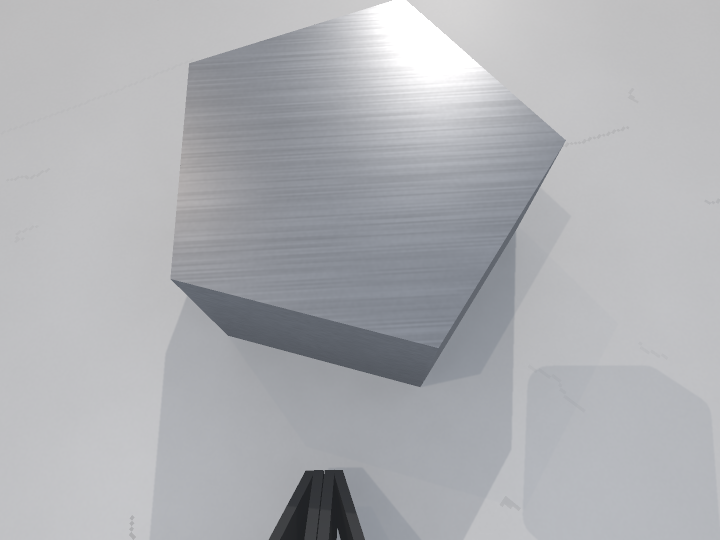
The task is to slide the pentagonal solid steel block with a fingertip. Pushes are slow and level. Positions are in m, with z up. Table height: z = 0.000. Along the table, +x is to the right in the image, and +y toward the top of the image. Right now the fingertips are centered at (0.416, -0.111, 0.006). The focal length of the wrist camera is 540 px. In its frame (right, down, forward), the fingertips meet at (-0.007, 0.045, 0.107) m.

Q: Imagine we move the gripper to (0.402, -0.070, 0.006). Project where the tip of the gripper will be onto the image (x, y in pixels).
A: (269, 301)

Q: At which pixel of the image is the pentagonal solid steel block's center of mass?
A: (355, 202)

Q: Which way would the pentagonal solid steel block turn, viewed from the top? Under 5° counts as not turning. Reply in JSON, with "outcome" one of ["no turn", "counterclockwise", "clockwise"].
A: {"outcome": "clockwise"}
